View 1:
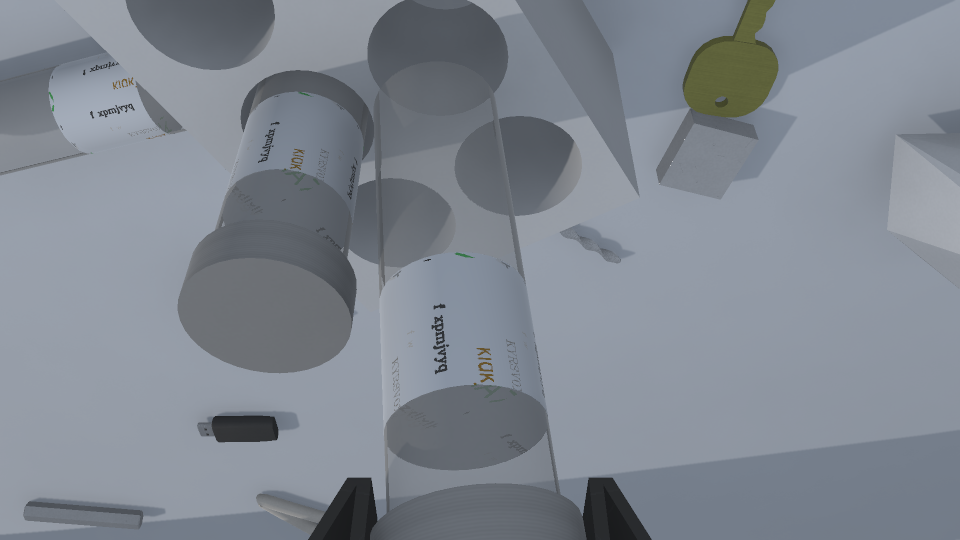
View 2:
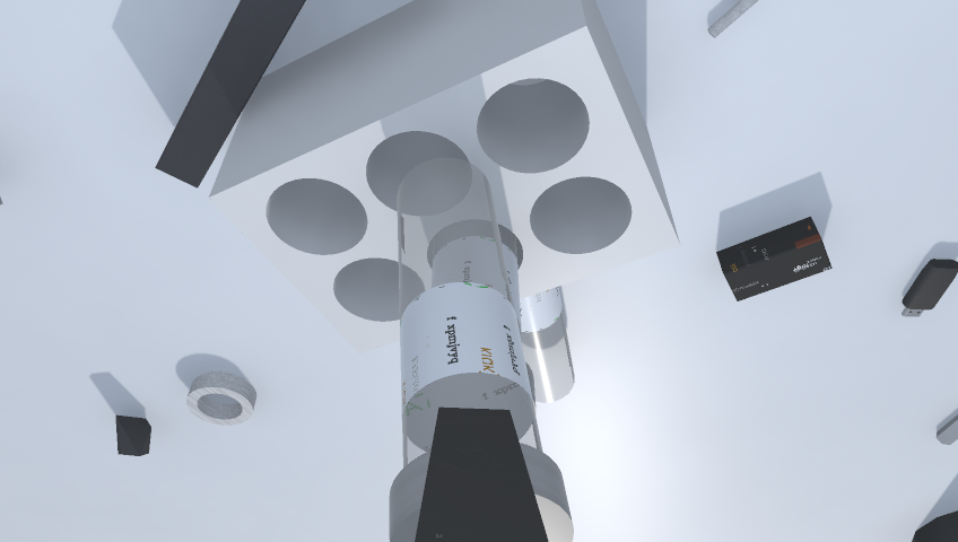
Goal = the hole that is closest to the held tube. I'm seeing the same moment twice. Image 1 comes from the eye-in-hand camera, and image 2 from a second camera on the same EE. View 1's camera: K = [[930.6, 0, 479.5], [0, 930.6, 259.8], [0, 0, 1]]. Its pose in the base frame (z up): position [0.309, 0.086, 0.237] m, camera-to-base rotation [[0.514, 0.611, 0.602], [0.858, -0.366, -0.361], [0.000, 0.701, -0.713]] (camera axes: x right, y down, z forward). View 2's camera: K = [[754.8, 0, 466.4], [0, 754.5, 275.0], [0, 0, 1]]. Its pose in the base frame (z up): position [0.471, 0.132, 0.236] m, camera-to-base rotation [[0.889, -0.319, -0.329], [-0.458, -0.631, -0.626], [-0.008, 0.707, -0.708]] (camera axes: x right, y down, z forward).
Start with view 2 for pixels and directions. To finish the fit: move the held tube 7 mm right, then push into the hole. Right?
Not yet. That move goes the wrong way. Swing the held tube's back end 5 deg left and 6 deg farther from the camera, pivoting on its tip. Move the held tube 7 mm left. Then slide it straight in.
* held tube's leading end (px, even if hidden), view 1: (434, 108)
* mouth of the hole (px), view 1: (437, 58)
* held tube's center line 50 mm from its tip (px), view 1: (452, 290)
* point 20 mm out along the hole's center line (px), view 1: (434, 113)
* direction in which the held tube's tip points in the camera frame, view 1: [-0.10, -0.76, 0.65]
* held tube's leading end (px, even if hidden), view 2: (444, 196)
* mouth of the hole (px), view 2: (419, 175)
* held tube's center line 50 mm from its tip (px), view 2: (457, 319)
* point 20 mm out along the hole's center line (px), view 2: (415, 222)
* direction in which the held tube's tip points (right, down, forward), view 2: [-0.08, -0.64, 0.77]
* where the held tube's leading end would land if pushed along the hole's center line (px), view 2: (445, 178)
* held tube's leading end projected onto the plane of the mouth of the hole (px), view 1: (436, 87)
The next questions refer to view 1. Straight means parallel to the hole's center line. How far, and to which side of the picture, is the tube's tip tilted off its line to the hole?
6° to the left
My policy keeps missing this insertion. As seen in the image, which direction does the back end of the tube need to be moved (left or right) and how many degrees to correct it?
Left, 6 degrees
